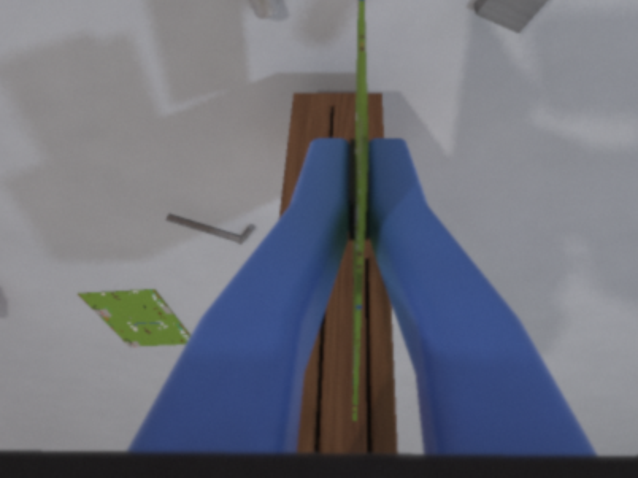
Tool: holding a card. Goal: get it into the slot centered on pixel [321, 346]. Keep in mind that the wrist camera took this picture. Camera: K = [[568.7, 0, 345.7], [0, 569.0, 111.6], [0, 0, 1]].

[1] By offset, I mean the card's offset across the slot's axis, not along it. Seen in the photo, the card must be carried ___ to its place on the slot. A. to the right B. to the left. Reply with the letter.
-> B
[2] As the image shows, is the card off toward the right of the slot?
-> Yes
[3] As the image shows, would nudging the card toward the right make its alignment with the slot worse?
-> Yes
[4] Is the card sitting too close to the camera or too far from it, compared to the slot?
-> Too far
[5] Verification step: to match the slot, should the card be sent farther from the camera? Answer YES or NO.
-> NO
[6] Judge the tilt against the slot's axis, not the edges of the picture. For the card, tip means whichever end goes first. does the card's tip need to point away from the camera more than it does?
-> yes
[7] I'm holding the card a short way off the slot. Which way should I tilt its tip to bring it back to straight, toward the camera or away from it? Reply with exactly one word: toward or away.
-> away
